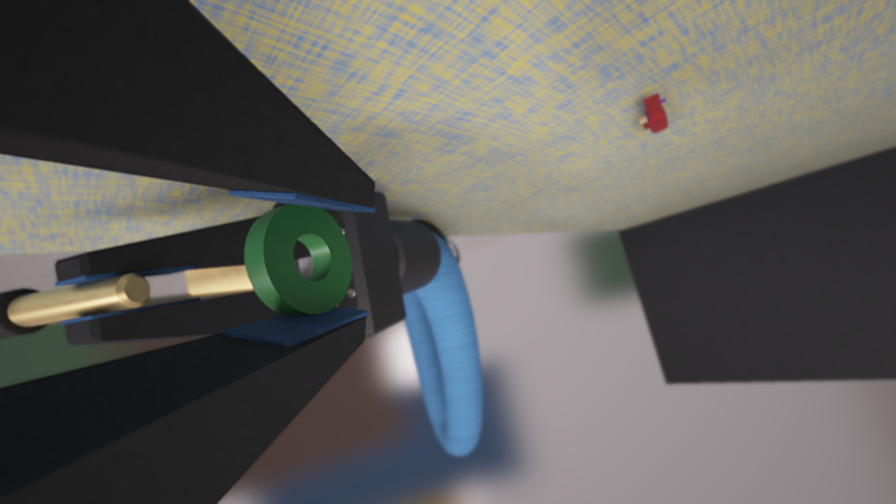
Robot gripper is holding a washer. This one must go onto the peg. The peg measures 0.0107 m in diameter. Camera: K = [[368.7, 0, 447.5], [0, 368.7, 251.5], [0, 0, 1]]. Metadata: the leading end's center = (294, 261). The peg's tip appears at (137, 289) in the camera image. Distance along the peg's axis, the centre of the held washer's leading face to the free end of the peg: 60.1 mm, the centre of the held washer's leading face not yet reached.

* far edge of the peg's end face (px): (150, 287)
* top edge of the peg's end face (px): (134, 277)
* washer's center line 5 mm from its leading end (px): (308, 258)
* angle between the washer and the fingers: 80°
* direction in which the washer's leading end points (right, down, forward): [-0.89, 0.18, 0.42]
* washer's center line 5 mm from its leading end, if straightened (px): (312, 258)
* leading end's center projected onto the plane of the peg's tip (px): (110, 296)
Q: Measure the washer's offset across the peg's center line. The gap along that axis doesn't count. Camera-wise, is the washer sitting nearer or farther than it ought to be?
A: nearer
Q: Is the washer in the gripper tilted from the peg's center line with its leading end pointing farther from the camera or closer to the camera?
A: farther
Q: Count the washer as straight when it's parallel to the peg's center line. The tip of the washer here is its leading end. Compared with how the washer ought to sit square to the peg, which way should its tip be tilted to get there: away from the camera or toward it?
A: Toward it
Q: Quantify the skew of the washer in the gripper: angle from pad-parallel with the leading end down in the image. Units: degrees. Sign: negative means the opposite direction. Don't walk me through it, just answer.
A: 16
